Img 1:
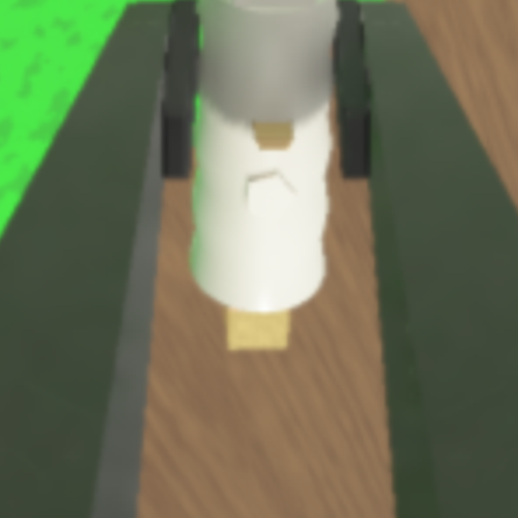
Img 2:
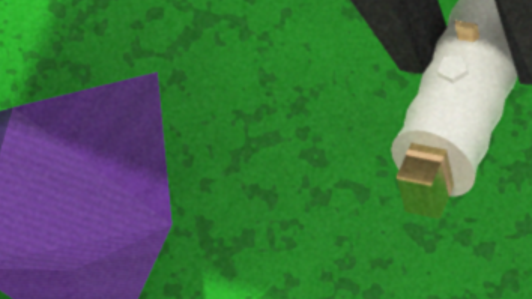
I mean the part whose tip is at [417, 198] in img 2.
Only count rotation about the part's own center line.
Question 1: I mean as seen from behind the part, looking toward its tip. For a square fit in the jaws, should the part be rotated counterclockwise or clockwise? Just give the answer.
clockwise
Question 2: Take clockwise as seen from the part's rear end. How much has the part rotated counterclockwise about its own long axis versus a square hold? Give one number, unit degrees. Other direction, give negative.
4.8
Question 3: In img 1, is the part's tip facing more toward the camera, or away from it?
away
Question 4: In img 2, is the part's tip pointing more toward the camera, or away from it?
toward
